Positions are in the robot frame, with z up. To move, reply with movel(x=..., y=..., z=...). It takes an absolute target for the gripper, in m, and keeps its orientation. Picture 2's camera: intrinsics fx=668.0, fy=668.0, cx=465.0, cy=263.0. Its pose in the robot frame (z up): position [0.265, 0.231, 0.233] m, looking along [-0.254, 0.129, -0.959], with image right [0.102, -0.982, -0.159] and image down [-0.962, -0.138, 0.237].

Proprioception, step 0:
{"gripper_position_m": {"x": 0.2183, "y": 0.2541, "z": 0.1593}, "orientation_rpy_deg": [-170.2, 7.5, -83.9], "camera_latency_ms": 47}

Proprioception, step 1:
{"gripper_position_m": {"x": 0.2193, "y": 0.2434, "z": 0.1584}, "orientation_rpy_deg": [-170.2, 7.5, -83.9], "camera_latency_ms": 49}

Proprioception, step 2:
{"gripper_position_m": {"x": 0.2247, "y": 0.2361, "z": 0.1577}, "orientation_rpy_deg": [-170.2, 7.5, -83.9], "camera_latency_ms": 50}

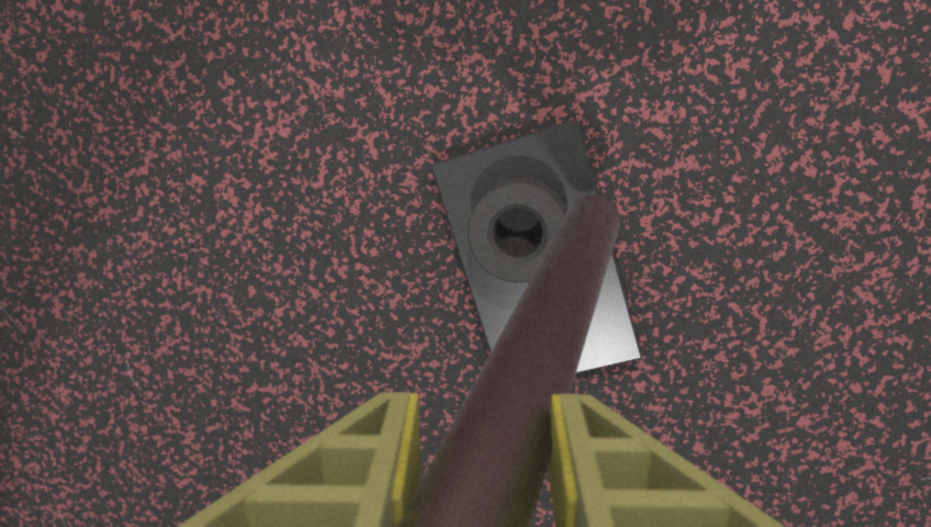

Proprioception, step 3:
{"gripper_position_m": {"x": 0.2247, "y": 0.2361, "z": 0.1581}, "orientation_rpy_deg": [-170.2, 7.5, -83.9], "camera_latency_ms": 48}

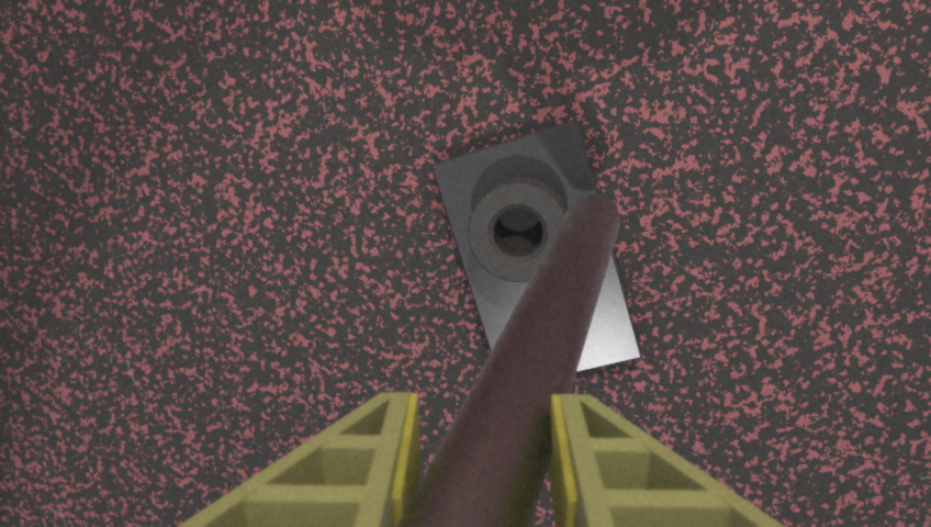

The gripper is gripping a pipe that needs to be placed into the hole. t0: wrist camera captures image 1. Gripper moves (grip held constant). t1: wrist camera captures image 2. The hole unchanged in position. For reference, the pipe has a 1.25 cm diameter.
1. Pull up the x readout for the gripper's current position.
0.2247
